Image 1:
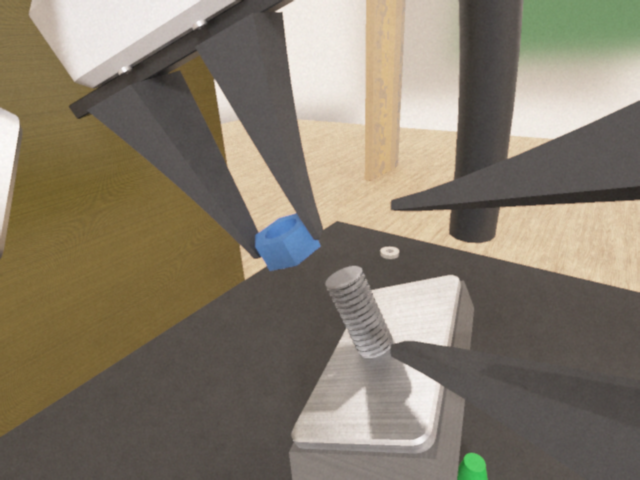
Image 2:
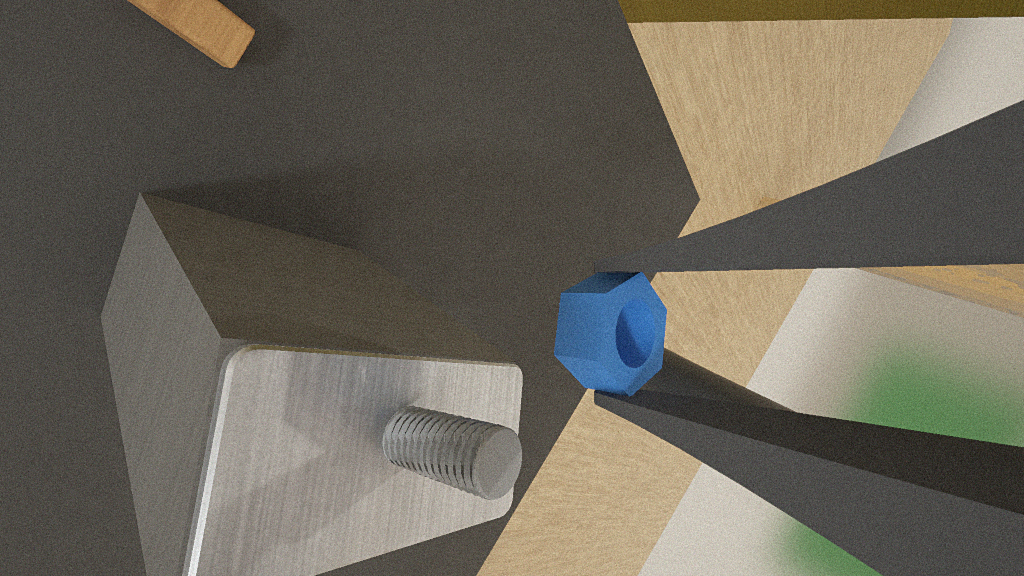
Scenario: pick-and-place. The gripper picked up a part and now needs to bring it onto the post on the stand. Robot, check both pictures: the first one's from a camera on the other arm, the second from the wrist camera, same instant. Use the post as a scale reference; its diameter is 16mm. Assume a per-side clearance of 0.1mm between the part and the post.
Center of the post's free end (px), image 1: (342, 275)
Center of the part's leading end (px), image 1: (293, 252)
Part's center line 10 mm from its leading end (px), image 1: (284, 234)
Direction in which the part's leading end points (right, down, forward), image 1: [0.42, 0.81, 0.40]
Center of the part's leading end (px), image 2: (590, 329)
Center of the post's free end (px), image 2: (501, 463)
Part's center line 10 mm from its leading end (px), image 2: (623, 332)
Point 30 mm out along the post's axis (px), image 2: (628, 500)
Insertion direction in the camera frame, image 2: [-0.77, 0.03, 0.64]
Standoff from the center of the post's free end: 7.3 mm
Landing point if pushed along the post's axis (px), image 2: (566, 328)
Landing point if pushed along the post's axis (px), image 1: (300, 265)
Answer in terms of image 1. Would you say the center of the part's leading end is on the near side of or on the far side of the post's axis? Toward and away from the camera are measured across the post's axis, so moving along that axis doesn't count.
Far side
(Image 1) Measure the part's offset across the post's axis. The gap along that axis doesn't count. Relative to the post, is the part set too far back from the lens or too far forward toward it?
Too far back from the lens, 36.0 mm.
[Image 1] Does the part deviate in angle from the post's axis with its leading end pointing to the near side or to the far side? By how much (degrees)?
Far side, 9°
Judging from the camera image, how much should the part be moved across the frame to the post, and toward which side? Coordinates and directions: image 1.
14.4 mm toward the right
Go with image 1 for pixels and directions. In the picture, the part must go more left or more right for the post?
More right
